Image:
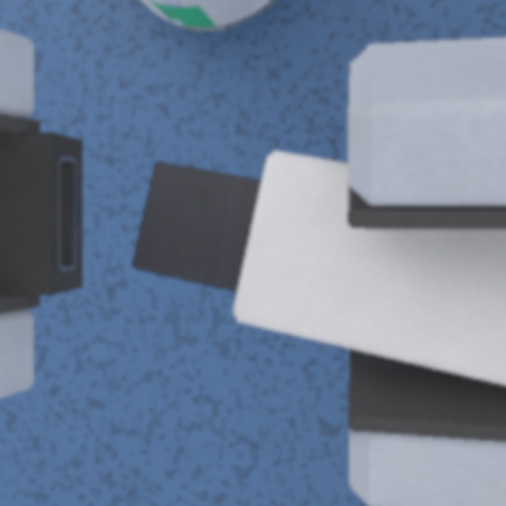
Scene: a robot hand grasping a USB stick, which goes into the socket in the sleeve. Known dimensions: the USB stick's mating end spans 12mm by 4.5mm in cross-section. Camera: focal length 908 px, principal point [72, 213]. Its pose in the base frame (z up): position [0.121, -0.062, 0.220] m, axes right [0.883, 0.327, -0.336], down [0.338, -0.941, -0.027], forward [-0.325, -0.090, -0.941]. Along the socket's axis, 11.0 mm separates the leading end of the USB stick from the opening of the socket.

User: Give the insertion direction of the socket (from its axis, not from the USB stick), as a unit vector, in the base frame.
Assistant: [-0.94, -0.34, 0.01]

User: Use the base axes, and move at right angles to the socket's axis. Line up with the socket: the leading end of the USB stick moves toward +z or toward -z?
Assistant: -z

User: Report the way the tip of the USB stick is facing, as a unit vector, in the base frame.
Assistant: [-0.99, -0.15, 0.01]

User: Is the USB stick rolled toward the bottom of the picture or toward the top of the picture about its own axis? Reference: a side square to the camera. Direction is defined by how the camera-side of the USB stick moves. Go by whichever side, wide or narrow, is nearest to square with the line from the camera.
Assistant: Up

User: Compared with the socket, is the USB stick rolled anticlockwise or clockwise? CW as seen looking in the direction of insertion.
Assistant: Clockwise

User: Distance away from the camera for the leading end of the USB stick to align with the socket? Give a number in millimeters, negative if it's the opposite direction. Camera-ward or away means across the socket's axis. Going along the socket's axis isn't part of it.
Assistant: 4.9

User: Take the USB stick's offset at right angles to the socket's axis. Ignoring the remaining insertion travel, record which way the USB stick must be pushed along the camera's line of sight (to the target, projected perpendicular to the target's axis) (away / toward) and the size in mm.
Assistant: Away, 4.9 mm

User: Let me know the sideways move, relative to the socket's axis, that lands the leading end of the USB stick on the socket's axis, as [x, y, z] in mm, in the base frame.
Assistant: [-0.2, 0.4, -4.8]

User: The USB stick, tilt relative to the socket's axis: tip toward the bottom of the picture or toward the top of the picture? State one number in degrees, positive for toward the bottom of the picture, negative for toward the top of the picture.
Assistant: -11

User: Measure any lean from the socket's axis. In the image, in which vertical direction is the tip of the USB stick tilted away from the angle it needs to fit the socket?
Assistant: Up

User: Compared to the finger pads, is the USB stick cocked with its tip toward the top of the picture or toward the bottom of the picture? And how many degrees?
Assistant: Up, 9°

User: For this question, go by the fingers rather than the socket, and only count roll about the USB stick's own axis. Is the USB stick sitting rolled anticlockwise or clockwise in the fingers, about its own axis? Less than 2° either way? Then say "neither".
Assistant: Clockwise

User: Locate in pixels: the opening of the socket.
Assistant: [67, 213]

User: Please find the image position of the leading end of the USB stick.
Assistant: [147, 216]

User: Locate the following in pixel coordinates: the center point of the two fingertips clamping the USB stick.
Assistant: [349, 272]

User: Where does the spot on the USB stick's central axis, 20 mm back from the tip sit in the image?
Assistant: [331, 254]

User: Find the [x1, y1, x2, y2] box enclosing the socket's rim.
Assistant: [60, 159, 74, 268]

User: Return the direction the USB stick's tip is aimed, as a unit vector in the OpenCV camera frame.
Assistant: [-0.92, -0.19, 0.33]

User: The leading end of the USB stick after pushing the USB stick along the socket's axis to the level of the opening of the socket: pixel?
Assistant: [53, 216]

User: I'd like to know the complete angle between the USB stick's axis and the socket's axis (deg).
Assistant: 11°
